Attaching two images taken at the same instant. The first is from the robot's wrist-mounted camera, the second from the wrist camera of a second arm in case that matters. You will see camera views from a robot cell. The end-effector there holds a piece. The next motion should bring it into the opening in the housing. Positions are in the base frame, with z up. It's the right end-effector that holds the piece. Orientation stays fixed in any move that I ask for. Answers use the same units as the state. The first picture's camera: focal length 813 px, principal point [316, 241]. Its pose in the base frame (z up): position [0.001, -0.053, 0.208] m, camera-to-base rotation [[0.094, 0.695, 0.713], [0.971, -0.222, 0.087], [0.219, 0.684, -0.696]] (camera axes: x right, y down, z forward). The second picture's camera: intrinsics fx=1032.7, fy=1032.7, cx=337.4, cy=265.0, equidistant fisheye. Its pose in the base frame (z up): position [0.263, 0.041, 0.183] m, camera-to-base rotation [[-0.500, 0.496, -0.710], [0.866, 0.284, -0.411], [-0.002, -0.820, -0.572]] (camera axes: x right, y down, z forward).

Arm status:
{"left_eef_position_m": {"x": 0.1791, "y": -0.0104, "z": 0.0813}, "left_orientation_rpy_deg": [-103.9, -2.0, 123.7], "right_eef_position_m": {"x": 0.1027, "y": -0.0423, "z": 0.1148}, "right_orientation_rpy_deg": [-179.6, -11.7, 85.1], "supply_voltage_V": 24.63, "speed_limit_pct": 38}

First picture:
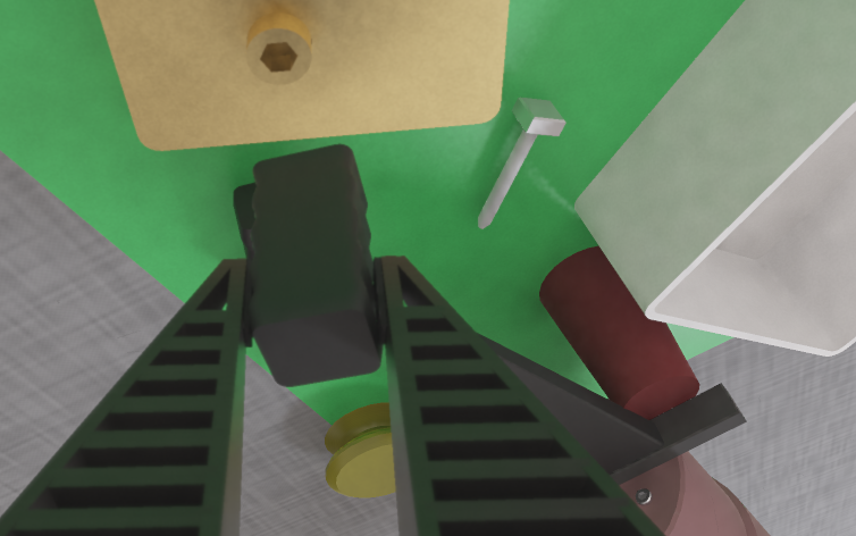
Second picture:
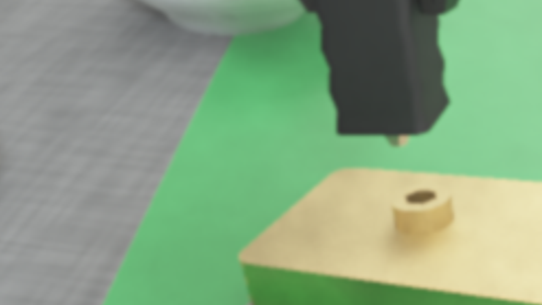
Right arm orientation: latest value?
[-179.6, -11.7, 85.1]
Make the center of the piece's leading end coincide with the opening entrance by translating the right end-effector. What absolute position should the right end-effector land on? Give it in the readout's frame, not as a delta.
{"x": 0.0892, "y": -0.0432, "z": 0.0954}
